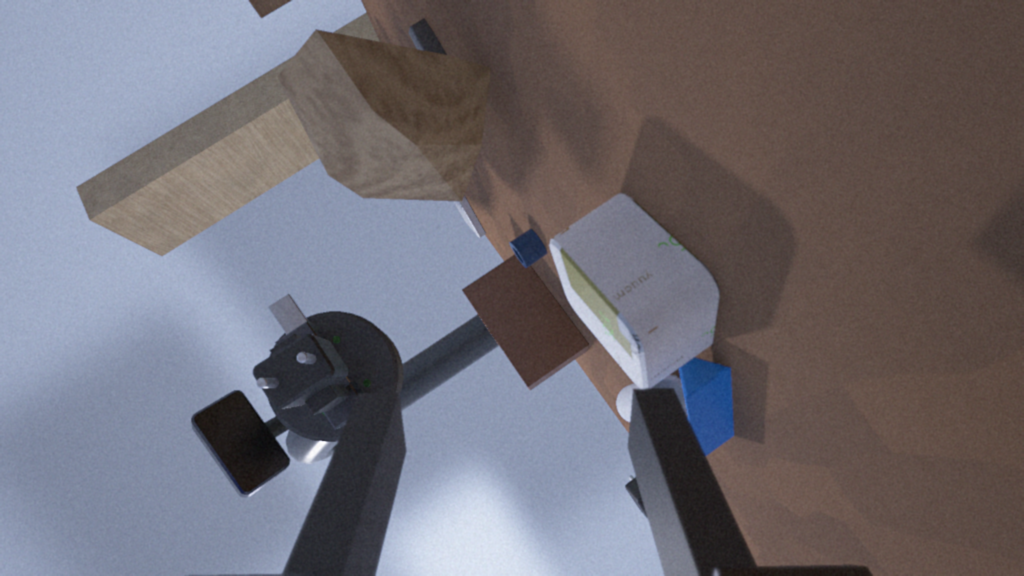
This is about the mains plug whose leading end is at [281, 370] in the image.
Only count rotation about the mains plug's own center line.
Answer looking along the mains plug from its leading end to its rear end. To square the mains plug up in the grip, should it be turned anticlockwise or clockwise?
Anticlockwise
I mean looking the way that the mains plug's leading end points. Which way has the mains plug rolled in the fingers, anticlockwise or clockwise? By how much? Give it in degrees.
Anticlockwise, 1.8 deg
